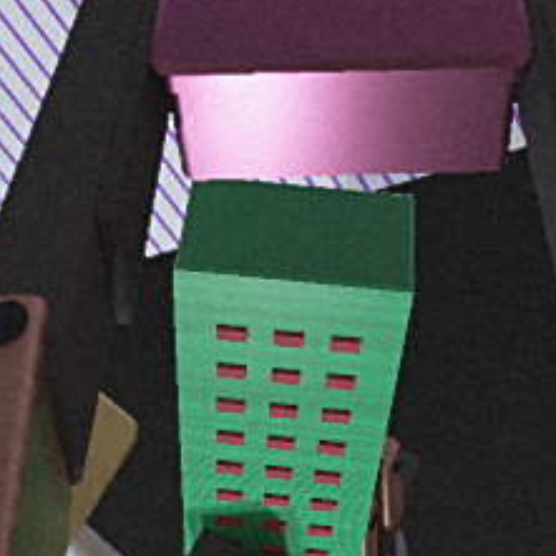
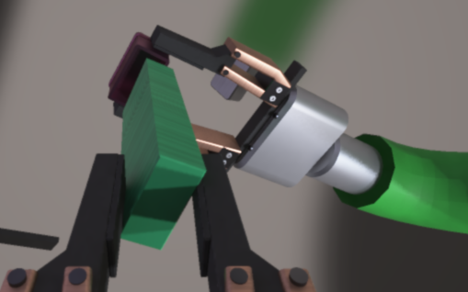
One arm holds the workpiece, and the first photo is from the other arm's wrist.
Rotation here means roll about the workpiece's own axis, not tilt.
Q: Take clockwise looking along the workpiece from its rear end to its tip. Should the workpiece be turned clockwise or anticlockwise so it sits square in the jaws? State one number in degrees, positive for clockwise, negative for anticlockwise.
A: -24
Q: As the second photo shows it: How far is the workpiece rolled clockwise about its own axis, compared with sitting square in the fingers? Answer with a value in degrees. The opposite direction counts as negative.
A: 24
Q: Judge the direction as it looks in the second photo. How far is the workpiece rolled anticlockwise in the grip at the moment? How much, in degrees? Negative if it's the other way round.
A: -24
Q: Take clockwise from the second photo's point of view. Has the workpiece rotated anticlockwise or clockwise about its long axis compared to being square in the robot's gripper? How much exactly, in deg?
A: Clockwise, 24 deg
